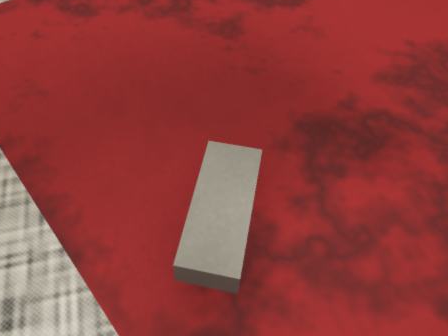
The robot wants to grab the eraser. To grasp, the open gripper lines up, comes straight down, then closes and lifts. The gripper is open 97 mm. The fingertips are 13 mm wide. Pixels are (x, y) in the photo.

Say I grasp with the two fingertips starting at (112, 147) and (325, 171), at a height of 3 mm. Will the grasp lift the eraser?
Yes.
